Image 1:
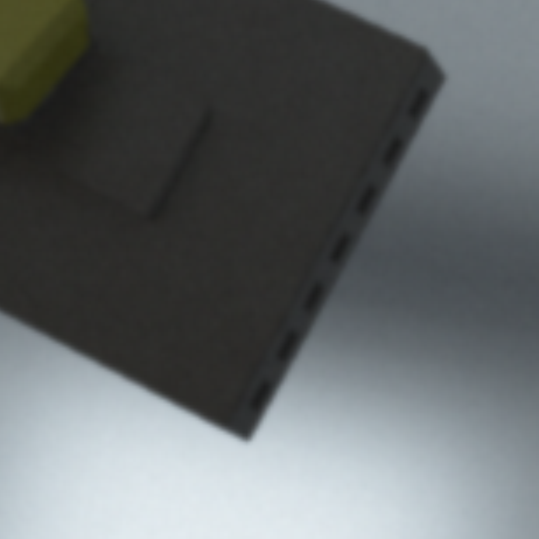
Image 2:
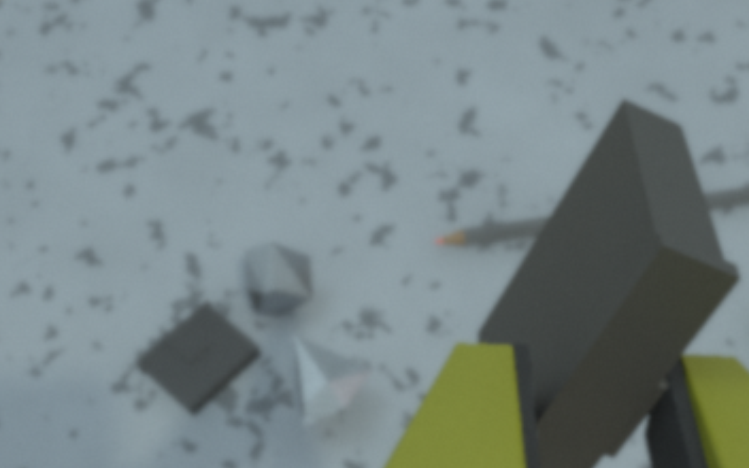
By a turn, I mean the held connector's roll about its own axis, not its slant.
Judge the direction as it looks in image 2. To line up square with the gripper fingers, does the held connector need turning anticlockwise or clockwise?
anticlockwise

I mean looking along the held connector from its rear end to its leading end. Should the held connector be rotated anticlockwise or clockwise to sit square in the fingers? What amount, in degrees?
22 degrees anticlockwise

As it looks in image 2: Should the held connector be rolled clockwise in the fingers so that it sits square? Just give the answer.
no

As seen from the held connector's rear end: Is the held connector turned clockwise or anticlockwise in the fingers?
clockwise

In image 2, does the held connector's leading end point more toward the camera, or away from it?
away
